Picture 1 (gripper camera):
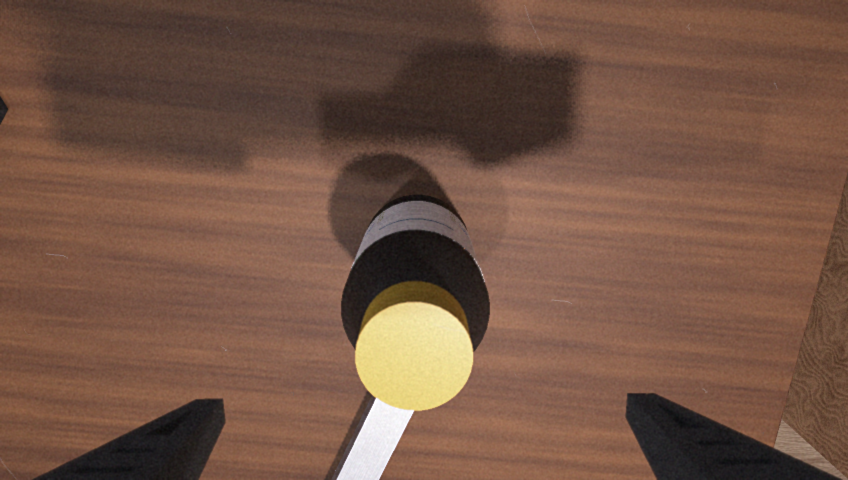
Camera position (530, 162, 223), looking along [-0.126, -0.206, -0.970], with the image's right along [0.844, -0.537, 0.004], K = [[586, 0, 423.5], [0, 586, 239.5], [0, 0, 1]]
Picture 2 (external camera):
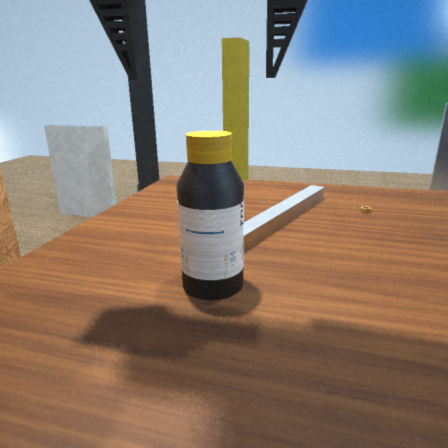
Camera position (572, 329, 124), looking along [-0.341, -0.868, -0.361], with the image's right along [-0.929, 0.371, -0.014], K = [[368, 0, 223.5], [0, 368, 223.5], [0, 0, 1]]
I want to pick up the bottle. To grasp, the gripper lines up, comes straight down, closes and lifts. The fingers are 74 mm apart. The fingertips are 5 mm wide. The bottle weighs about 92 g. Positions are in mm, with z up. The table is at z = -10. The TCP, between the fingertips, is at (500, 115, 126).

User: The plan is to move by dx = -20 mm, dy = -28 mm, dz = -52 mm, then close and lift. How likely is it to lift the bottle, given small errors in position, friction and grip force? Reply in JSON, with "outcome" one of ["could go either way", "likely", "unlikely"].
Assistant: {"outcome": "unlikely"}

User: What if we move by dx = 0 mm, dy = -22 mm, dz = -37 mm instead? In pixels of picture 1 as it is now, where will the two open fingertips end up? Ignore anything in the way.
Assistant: (325, 401) and (618, 397)

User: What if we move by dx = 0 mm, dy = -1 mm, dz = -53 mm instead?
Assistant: (289, 311) and (562, 308)

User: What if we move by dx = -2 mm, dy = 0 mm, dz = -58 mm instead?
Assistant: (287, 304) and (550, 301)

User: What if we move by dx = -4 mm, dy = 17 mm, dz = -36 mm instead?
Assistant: (216, 285) and (526, 281)

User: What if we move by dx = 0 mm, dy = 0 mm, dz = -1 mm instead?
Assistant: (223, 406) and (624, 401)
